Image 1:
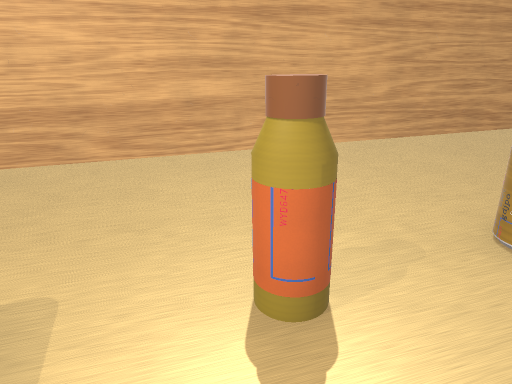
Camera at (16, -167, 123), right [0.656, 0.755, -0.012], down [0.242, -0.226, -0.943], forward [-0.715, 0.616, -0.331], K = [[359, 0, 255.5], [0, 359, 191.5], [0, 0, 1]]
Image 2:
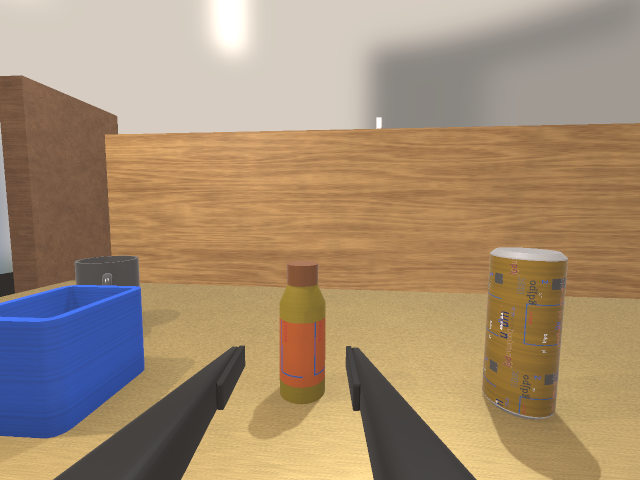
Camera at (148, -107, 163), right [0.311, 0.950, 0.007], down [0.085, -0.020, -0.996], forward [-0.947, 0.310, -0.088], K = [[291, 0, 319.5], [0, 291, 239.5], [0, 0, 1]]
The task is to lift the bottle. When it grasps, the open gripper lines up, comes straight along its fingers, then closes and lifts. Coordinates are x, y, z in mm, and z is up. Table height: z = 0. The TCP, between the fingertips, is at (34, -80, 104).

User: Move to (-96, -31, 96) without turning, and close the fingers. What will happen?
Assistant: A finger hits the bottle on the way in.

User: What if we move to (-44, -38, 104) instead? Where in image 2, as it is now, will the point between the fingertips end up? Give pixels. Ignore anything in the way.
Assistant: (327, 297)

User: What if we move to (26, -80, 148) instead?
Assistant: (291, 248)
